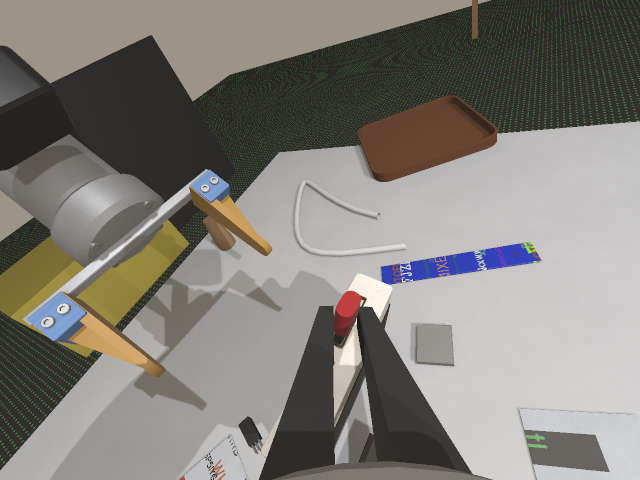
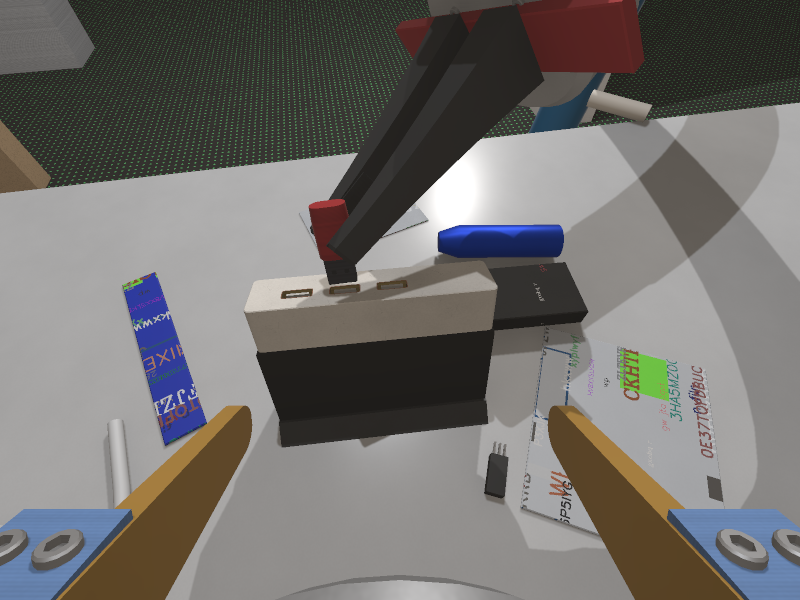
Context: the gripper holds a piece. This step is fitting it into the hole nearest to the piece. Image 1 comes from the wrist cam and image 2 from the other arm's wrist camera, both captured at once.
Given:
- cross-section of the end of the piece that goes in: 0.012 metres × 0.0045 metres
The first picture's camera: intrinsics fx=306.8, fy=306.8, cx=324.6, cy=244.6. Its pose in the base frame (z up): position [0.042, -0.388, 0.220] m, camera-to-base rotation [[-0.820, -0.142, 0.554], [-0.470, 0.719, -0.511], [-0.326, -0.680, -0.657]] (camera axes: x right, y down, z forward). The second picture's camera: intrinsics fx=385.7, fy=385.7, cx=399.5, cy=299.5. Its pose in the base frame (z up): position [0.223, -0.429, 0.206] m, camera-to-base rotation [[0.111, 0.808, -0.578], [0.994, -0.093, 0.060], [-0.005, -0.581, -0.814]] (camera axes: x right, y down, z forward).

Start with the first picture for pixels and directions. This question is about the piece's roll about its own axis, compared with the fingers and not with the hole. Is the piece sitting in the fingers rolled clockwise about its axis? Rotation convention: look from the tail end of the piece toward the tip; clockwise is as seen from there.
yes
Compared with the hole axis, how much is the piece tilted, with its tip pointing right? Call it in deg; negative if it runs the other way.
-5.8
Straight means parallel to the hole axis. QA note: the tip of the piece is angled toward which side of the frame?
Left
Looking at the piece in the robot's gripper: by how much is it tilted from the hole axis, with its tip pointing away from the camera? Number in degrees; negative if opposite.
-1.0
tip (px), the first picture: [342, 333]
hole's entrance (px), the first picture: [342, 336]
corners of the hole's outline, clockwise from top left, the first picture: [343, 324], [351, 328], [341, 349], [332, 344]
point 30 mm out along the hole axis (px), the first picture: [341, 312]
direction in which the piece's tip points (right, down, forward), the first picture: [-0.04, 0.62, 0.78]
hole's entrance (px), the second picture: [344, 289]
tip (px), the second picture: [343, 280]
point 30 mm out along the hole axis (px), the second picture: [335, 225]
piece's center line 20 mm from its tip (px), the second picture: [334, 237]
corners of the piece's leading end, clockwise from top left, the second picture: [330, 280], [357, 276], [357, 281], [329, 285]
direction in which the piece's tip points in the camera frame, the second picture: [0.11, 0.84, 0.54]
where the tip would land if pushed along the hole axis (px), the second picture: [344, 289]
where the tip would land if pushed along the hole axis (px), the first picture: [342, 336]
